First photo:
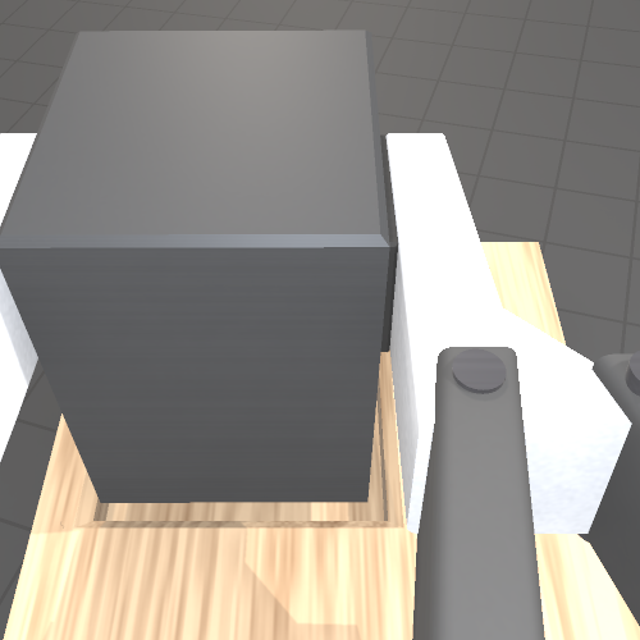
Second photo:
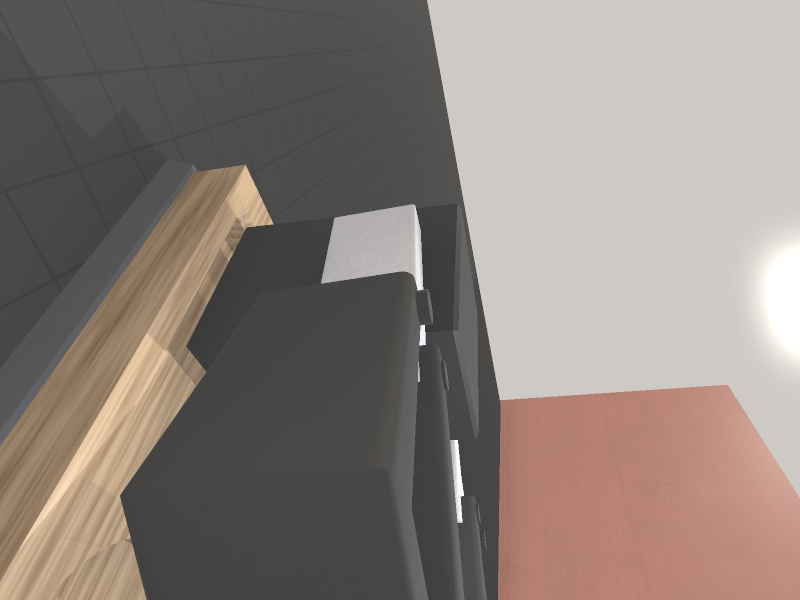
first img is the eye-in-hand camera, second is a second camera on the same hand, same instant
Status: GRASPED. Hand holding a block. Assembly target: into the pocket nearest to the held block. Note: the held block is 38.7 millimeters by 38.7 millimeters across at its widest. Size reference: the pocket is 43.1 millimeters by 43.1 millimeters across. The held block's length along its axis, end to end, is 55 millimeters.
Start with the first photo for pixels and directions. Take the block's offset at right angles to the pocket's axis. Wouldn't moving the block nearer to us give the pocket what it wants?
No
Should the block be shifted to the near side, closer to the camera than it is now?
No
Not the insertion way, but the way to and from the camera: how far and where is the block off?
0.8 mm too close to the camera
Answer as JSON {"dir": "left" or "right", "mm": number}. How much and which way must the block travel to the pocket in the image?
{"dir": "right", "mm": 1.0}
